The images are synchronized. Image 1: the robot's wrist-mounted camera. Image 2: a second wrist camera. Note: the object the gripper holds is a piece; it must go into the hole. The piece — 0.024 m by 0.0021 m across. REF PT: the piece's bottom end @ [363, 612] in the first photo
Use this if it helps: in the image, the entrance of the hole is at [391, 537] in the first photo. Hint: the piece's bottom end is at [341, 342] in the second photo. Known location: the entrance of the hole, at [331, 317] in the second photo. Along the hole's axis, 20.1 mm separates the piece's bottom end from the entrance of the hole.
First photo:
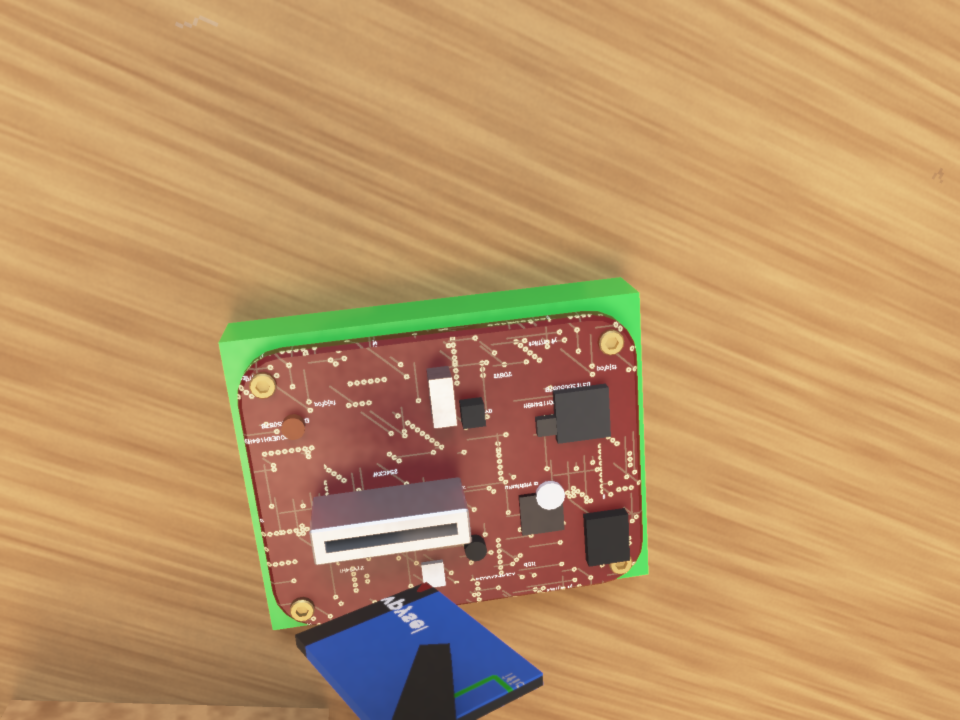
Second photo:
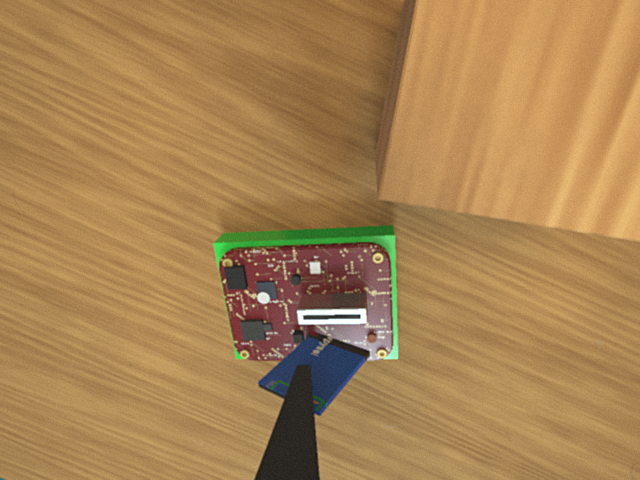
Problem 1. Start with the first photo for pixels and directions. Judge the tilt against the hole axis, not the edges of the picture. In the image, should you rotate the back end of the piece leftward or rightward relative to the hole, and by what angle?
Leftward, 27°
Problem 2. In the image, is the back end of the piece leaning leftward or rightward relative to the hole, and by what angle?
Rightward, 27°
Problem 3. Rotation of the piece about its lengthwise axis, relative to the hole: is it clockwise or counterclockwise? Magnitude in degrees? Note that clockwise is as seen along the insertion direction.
Clockwise, 2°
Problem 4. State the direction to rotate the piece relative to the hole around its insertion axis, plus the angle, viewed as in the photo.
counterclockwise, 2°
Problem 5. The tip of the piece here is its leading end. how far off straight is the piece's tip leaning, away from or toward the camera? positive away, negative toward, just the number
+3°
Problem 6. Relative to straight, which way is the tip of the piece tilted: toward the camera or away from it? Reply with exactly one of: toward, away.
away
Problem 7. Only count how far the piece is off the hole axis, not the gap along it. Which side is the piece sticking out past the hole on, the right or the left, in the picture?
left
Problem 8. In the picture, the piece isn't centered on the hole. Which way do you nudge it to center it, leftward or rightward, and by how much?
Rightward, 5 mm
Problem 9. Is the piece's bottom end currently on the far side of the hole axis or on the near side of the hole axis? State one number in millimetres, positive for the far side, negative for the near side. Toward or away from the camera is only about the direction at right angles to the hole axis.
2
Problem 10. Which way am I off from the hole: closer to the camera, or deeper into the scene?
Deeper into the scene.
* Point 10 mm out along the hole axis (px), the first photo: [393, 566]
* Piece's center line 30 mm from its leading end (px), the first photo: [465, 707]
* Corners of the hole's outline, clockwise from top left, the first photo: [323, 541], [457, 522], [458, 534], [325, 553]
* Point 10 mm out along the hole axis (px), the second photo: [329, 330]
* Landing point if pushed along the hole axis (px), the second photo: [344, 313]
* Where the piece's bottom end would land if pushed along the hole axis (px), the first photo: [362, 549]
